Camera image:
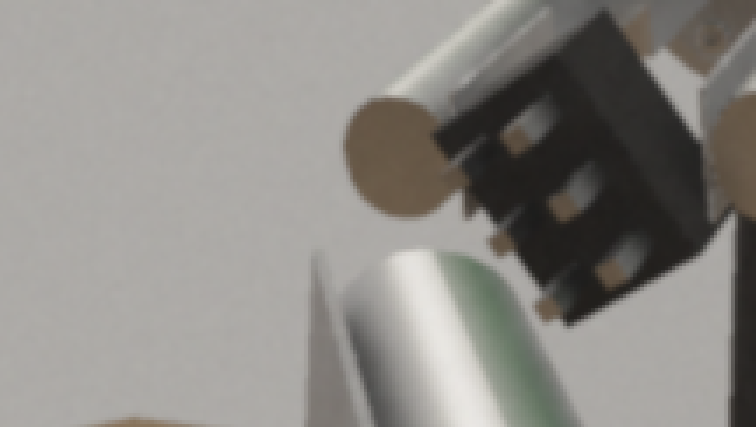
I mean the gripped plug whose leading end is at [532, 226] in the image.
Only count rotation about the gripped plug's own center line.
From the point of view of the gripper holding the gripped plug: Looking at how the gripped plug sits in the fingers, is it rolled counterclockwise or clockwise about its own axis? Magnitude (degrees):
clockwise, 31°
